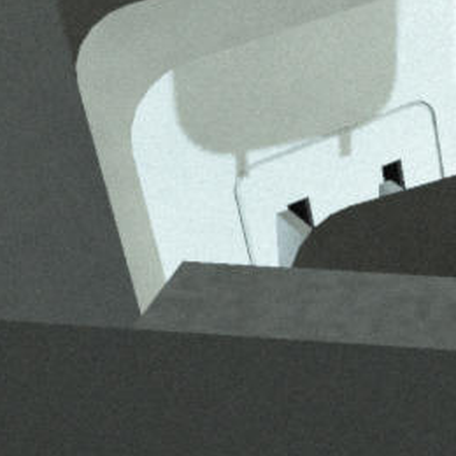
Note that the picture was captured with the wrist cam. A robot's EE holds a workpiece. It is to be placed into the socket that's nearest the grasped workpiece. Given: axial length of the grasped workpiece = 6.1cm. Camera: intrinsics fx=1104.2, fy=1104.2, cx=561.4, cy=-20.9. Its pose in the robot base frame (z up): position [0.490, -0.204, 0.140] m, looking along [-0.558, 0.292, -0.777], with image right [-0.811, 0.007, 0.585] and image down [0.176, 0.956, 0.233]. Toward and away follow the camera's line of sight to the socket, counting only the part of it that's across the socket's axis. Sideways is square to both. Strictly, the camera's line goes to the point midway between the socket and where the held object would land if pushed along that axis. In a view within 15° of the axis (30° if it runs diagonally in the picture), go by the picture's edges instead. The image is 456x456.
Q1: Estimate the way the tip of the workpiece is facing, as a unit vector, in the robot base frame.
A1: [0.05, 0.03, -1.00]
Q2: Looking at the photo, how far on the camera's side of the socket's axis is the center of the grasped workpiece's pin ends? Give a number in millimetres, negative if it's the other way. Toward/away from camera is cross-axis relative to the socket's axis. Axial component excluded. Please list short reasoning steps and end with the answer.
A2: Tip at (334, 220), socket at (350, 207)
Gap along the axis ≈ 9.8 mm
Pushed straight in, it lands at (299, 187)
Its miss has a component of 50.5 px towards the camera
Scale that way ≈ 6.7 px/mm
Offset = 50.5 / 6.7 = 7.5 mm
Answer: 7.5
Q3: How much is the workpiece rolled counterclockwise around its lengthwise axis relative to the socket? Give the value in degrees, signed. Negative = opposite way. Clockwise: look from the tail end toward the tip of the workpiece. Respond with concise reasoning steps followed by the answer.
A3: Across its tip, its midline runs from (275, 238) to (389, 204)
Matched to the socket, that would run from (276, 247) to (388, 195)
So it's rolled about 9° clockwise
Answer: -9
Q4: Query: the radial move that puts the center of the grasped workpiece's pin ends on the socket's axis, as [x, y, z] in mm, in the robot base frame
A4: [-6.3, 4.7, 0.0]
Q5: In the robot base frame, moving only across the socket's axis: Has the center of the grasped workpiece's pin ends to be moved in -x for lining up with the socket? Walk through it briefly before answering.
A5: Move down in the image ≈ -2.3 mm, along [0.81, 0.59, 0.00]
Move away from the camera ≈ 7.5 mm, along [-0.59, 0.81, 0.00]
x: -2.3 × 0.81 + 7.5 × -0.59 = -6.3 mm
Answer: Yes
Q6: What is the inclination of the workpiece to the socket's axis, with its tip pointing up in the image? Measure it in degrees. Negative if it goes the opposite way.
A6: -3
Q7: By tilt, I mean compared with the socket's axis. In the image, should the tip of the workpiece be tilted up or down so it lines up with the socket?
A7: up
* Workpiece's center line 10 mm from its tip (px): (378, 254)
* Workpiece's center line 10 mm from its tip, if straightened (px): (374, 258)
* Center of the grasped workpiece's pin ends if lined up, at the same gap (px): (386, 240)
